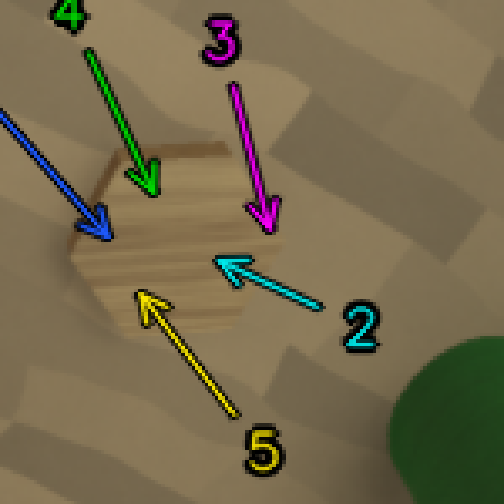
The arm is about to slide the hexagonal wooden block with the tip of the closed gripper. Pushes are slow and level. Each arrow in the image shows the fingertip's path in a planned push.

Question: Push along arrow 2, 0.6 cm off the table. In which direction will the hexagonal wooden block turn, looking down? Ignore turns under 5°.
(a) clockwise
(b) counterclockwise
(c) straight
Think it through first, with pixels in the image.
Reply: The push goes from (318, 307) to (219, 260).
In the image, it goes mostly left.
The center of mass is at (175, 240).
The push's line passes through the center of mass.
Pushing left, through the center of mass, slides it with almost no turn.
Answer: c
